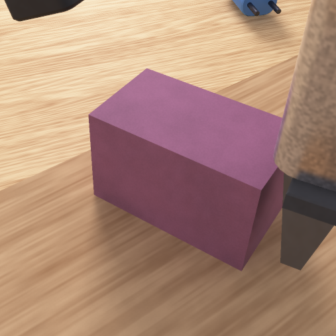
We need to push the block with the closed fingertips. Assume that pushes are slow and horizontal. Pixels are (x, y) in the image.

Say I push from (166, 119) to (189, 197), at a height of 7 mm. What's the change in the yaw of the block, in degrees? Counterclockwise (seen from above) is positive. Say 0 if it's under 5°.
7
